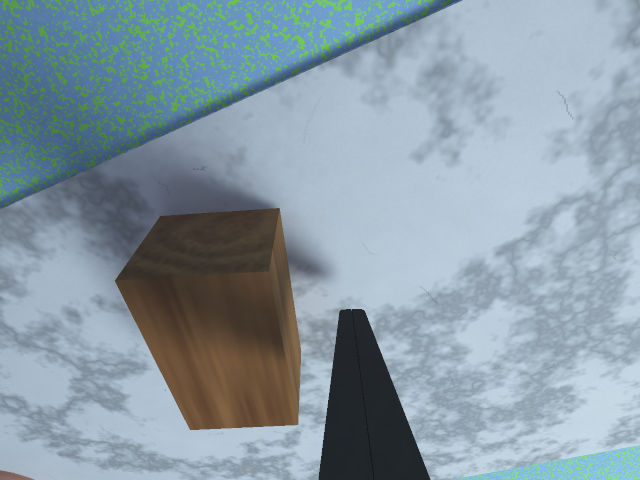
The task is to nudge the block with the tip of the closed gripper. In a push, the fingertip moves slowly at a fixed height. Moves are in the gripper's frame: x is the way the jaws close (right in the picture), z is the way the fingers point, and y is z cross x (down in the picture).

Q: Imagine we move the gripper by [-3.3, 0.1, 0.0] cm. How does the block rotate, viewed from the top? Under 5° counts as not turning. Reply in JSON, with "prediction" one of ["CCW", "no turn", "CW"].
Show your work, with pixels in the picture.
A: The push goes from [351, 313] to [258, 317].
In the picture, it goes mostly left.
The center of mass is at [232, 325]. Projected to the push's height, it's at [234, 318].
The push's line passes through the center of mass.
Pushing left, through the center of mass, slides it with almost no turn.
Answer: {"prediction": "no turn"}
